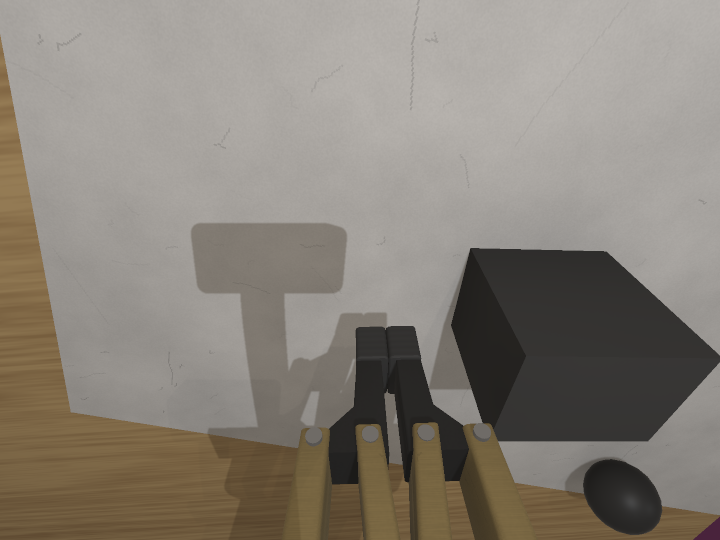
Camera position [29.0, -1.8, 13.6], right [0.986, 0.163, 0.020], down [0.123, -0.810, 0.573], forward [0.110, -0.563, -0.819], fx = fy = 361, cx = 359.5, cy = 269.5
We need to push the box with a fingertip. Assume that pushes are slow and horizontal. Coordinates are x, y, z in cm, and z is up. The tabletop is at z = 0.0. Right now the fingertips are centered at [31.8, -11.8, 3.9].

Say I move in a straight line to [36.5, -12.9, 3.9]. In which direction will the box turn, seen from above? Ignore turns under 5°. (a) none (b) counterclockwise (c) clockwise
b

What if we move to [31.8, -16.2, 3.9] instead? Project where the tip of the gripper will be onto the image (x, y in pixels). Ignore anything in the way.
[364, 413]

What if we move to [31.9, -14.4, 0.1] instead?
[370, 324]
